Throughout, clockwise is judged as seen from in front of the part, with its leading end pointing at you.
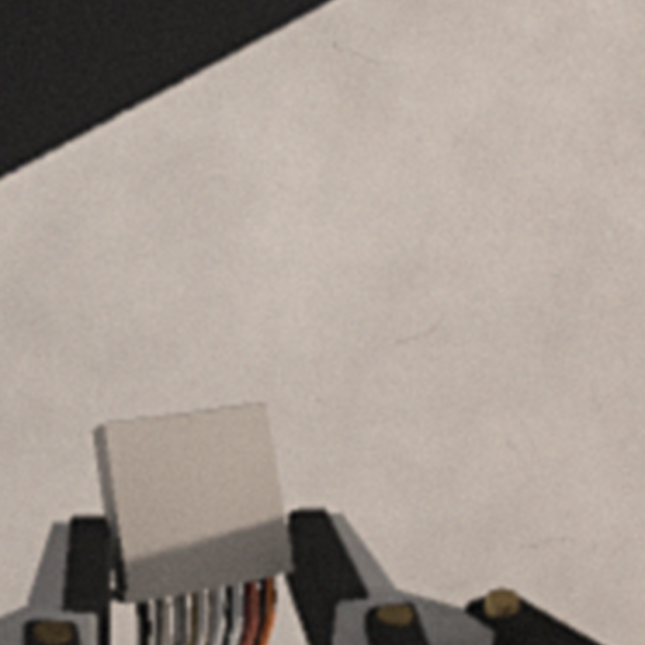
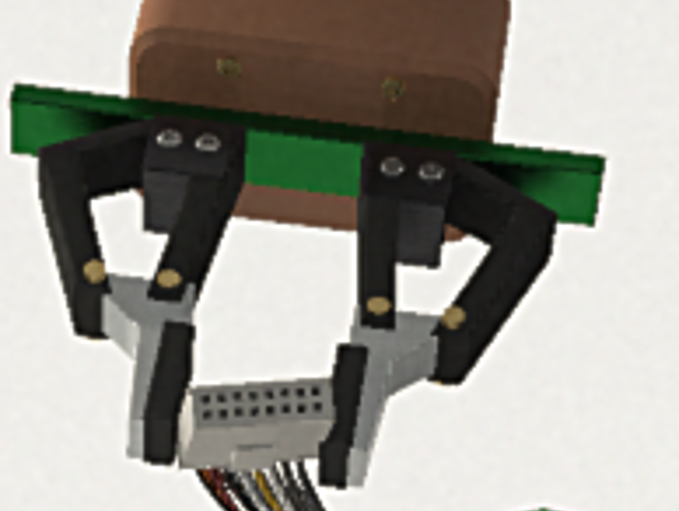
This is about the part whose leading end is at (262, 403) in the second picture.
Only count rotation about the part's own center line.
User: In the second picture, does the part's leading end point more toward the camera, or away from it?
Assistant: toward

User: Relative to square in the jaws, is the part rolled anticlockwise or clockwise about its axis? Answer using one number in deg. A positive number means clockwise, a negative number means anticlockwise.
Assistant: -14
